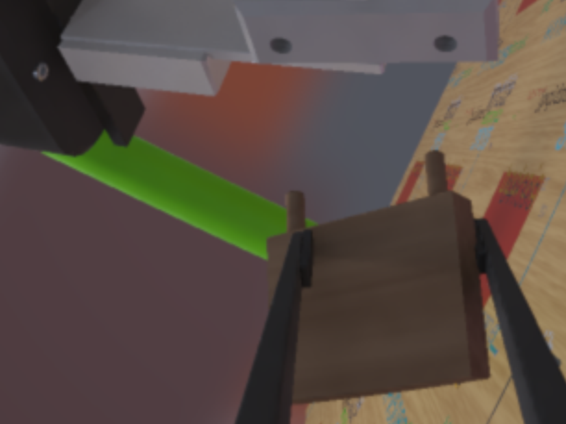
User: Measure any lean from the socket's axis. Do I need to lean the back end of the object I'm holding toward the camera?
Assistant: Yes.
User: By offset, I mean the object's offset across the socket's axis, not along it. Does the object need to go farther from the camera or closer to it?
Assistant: Closer to the camera, by 18.8 mm.
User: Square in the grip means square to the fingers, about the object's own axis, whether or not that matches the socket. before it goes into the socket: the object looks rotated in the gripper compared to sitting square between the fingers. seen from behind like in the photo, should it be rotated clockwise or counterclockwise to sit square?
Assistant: clockwise
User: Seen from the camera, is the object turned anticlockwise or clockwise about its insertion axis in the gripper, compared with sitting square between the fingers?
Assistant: Anticlockwise
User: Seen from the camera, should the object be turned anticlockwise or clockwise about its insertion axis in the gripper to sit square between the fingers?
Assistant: Clockwise
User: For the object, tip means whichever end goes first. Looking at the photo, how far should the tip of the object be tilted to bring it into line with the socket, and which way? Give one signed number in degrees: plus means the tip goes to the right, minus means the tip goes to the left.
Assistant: 11°
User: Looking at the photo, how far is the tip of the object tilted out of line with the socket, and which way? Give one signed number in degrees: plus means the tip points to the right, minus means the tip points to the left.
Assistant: -11°
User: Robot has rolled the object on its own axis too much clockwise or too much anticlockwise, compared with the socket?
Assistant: anticlockwise
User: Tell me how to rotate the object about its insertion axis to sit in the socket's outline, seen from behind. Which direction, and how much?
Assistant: Clockwise, 24 degrees
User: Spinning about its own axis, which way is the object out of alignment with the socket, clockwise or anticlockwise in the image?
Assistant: It's out anticlockwise.
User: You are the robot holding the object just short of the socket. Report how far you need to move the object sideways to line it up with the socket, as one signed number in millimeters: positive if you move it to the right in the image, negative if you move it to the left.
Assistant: -4.4 mm
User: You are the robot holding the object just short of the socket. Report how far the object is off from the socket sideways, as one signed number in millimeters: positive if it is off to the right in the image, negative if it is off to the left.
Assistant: +4.4 mm
